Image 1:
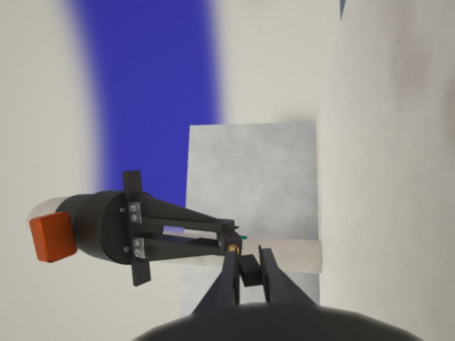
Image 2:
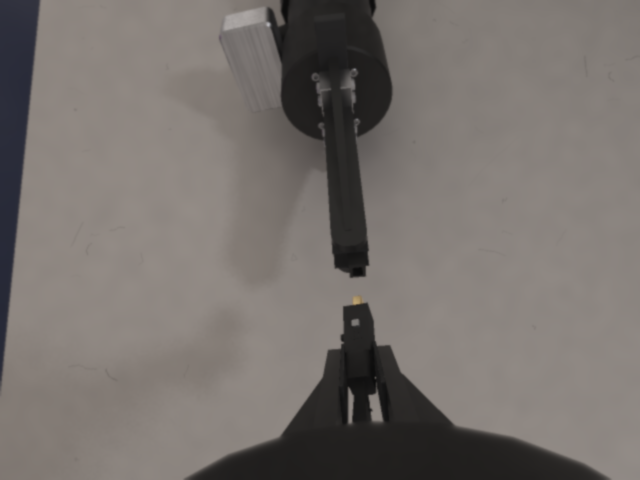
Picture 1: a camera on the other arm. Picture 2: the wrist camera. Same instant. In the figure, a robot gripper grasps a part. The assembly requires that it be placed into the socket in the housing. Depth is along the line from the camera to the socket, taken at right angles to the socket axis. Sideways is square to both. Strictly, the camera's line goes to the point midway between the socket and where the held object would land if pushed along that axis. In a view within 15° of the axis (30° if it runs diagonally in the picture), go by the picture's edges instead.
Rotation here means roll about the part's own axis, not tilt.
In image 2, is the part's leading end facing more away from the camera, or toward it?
away

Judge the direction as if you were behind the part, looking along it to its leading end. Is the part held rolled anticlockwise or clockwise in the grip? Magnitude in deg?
anticlockwise, 9.7 degrees
